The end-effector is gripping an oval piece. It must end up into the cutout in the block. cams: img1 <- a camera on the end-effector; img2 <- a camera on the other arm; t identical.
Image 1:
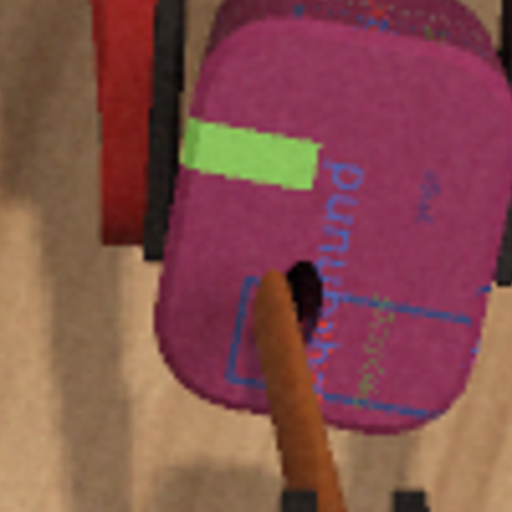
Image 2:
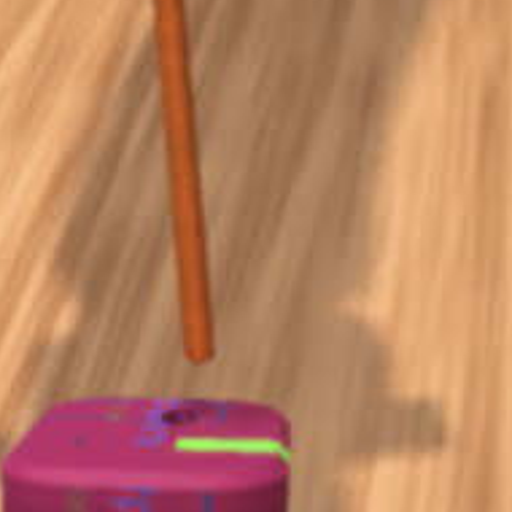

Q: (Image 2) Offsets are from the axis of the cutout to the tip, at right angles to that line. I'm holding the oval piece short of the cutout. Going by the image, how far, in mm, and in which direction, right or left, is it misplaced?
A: 1.8 mm, right

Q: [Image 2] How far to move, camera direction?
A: 1.1 mm away from the camera.

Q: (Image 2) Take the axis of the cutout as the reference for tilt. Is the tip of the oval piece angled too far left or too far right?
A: Too far right
